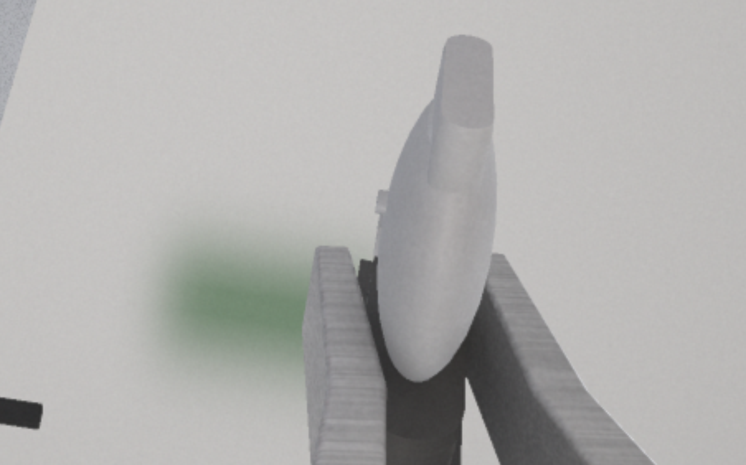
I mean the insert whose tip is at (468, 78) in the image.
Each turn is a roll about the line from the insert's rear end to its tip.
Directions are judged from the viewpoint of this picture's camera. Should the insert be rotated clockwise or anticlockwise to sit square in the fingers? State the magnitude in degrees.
16° anticlockwise
